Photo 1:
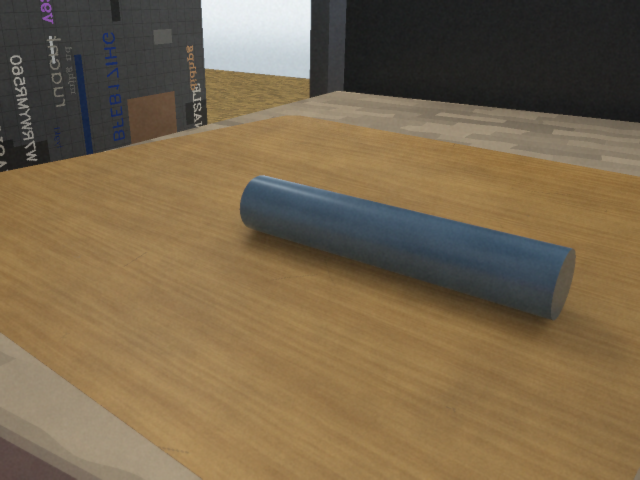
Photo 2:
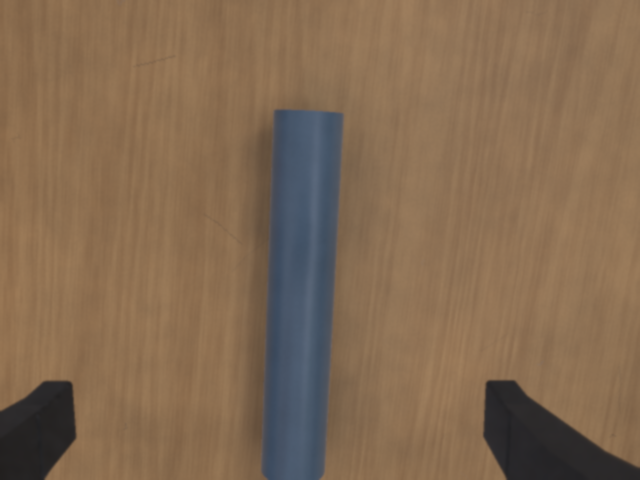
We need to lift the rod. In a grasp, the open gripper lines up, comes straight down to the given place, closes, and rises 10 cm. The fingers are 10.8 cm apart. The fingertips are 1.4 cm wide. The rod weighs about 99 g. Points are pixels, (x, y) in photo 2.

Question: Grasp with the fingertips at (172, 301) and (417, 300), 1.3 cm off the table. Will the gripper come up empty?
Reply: No.
